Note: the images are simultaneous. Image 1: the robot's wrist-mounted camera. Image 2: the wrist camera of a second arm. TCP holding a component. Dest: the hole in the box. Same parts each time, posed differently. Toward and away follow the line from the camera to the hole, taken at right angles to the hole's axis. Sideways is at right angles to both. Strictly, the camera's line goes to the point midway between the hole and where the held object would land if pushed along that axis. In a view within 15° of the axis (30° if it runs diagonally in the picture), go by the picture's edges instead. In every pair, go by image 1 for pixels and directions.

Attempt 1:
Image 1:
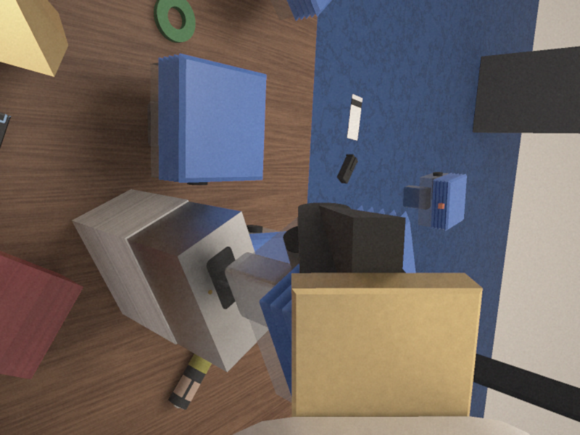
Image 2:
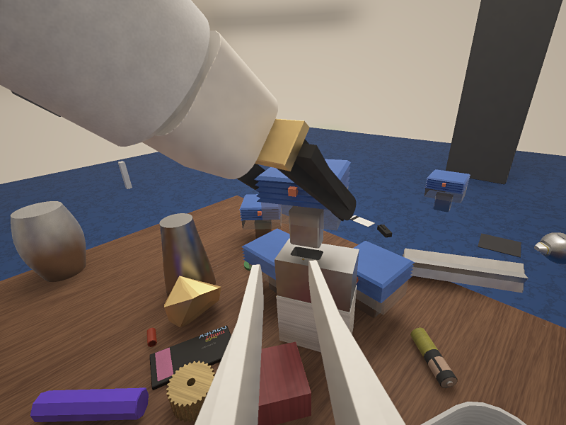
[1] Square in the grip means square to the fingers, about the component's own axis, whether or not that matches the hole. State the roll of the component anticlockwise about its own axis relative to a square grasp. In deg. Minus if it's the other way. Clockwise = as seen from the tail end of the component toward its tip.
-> +20

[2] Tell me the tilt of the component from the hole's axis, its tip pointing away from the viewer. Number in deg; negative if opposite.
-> 0

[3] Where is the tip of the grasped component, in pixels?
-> [243, 284]

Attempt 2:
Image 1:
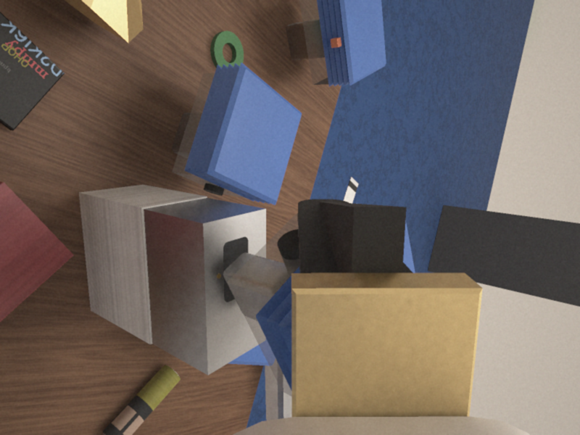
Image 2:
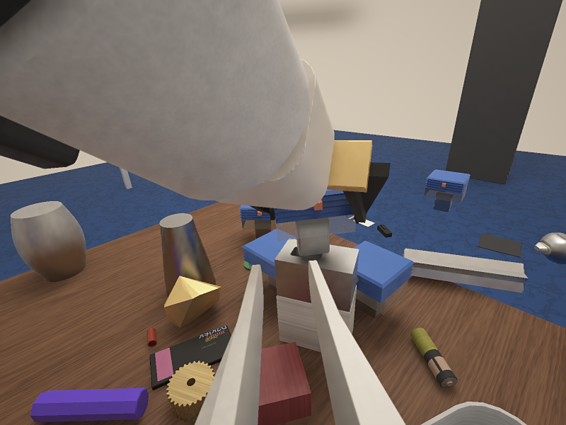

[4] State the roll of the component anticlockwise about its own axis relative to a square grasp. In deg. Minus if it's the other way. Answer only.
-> +26

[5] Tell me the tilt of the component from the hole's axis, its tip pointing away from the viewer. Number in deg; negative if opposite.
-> +3

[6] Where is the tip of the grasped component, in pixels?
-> [243, 284]
